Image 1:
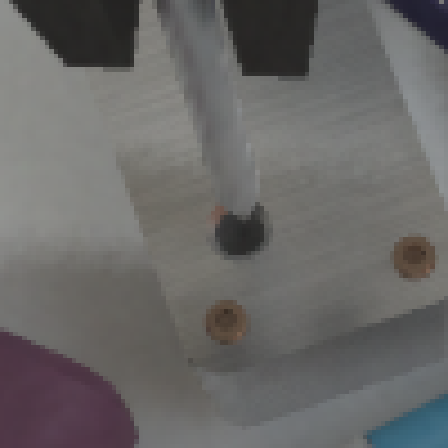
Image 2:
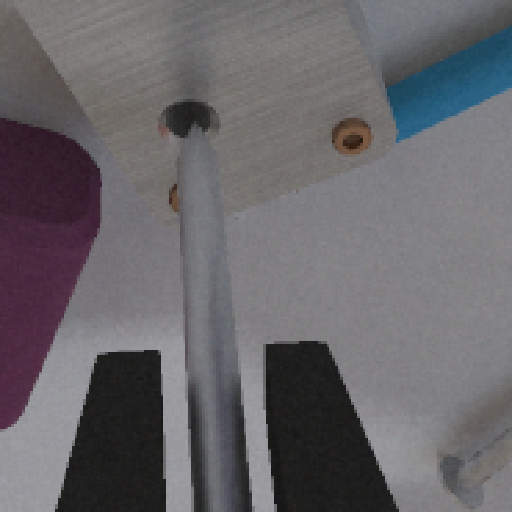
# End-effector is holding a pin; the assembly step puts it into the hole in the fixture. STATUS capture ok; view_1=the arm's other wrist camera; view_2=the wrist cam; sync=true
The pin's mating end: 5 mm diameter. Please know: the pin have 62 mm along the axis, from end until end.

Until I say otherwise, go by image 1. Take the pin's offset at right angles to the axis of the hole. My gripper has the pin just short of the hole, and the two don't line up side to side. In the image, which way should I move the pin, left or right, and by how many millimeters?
Left, 1.0 mm
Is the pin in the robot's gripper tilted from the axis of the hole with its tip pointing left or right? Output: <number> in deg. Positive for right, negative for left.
-1
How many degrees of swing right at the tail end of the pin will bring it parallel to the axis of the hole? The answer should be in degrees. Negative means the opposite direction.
-1
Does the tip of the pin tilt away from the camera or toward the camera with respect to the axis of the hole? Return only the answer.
toward
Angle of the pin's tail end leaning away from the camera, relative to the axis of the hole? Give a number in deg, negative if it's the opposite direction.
2
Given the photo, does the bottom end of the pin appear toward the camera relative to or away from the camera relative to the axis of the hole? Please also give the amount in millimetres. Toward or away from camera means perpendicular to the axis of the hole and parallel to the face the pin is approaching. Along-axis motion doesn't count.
away, 0.6 mm
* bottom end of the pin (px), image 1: [244, 217]
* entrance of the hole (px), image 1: [238, 229]
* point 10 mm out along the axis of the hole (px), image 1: [227, 193]
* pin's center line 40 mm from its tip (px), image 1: [192, 30]
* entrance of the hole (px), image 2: [188, 124]
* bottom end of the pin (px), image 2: [195, 124]
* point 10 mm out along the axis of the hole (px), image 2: [192, 177]
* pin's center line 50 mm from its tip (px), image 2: [218, 453]
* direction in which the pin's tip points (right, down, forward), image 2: [-0.07, -0.63, 0.77]
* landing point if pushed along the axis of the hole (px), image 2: [194, 118]
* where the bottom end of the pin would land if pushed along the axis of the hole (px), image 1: [246, 222]
